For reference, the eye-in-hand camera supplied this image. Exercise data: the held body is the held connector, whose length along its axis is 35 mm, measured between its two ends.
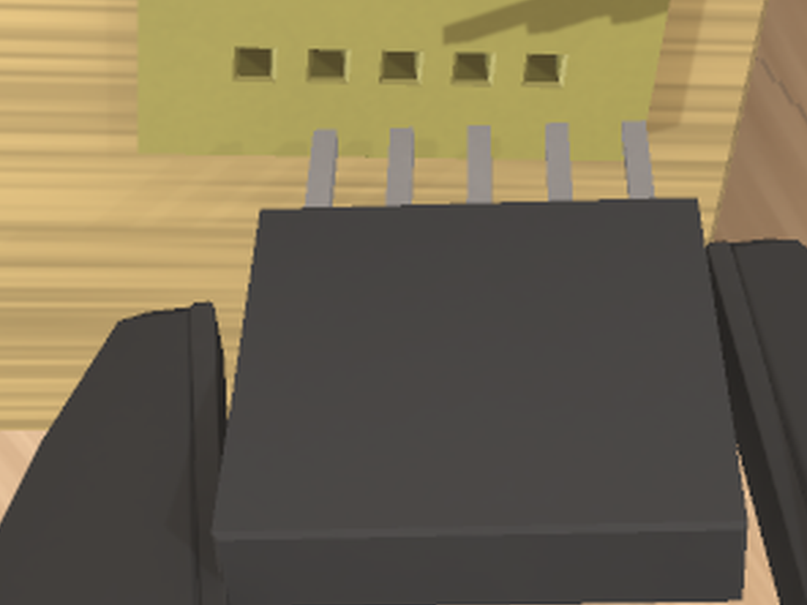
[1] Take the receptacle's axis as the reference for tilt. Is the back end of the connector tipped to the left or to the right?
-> left
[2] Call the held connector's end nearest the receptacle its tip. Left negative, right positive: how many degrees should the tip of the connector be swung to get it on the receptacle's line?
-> -6.1°
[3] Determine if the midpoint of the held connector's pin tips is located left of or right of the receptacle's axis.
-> right
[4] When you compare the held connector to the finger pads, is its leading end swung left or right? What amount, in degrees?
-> 7.8° right
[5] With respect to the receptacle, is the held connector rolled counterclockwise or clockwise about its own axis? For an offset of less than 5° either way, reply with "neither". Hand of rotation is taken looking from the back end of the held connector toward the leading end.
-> counterclockwise
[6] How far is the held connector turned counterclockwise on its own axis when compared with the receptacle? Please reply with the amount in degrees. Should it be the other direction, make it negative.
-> 8.2
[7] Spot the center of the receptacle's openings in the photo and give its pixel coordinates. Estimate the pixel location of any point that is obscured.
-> (401, 67)
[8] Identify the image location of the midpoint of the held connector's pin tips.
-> (479, 134)
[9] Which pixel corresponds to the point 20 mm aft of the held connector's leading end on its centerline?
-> (479, 355)
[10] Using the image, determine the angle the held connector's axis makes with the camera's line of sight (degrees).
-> 38.8
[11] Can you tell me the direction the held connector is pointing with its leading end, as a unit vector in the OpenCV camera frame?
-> [0.01, -0.56, 0.83]
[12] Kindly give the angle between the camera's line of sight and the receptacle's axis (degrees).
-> 36.3
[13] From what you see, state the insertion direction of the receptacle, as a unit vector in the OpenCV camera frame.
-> [-0.09, -0.55, 0.83]
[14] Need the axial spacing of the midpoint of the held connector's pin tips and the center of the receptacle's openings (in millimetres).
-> 8.2
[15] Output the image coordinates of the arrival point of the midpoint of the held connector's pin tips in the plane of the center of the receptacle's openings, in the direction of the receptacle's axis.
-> (466, 61)
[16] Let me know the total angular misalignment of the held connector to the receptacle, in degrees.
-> 6.1
